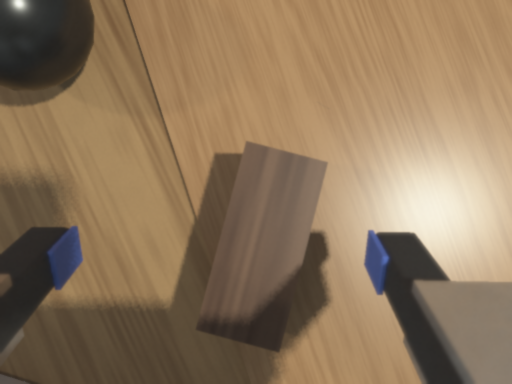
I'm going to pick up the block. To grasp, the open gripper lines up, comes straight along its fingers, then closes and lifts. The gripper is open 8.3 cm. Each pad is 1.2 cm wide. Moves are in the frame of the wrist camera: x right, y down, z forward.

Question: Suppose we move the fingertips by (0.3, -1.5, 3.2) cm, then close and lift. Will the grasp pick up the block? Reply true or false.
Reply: true

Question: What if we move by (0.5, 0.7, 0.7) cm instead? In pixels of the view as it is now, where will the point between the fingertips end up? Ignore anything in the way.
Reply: (240, 266)

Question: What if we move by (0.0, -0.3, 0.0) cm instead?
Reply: (223, 235)
